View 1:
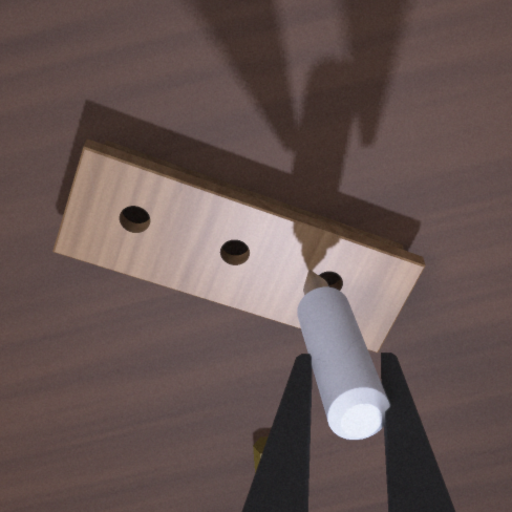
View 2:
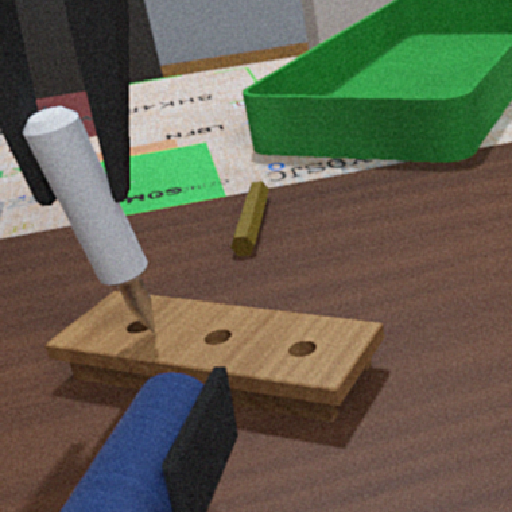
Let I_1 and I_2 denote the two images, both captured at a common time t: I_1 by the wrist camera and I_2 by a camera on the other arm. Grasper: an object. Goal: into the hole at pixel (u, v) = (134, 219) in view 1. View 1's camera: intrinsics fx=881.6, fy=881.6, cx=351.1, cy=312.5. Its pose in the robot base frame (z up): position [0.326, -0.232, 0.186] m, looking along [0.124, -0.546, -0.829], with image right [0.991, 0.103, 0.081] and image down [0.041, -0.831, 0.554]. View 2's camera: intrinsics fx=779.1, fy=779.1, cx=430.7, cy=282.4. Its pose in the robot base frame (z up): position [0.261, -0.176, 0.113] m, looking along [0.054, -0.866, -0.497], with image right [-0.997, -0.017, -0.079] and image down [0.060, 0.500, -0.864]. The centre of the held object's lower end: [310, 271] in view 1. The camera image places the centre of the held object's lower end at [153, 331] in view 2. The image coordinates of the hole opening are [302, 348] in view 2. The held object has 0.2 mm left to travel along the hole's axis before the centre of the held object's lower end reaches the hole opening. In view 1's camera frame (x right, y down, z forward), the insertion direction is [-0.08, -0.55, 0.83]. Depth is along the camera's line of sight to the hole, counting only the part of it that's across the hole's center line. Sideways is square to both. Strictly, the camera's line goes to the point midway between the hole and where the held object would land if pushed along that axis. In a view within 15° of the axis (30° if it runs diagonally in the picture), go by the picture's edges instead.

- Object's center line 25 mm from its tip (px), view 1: [328, 326]
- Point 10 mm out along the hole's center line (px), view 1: [128, 241]
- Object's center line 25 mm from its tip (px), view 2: [111, 246]
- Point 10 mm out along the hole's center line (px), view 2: [295, 312]
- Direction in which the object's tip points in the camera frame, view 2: [0.19, 0.81, 0.55]
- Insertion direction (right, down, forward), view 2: [0.08, 0.86, 0.50]
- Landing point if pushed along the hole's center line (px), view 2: [153, 332]
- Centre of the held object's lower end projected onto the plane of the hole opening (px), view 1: [310, 271]
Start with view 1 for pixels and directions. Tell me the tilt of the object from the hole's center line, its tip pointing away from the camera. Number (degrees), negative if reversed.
+5
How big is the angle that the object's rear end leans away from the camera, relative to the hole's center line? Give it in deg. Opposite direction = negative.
-5
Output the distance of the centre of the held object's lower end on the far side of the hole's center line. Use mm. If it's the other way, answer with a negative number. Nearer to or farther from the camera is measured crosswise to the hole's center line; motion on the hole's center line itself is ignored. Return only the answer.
+9.3
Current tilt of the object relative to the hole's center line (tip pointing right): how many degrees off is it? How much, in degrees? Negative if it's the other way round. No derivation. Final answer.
-6
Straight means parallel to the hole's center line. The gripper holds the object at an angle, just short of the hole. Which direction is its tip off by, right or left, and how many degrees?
Left, 6 degrees
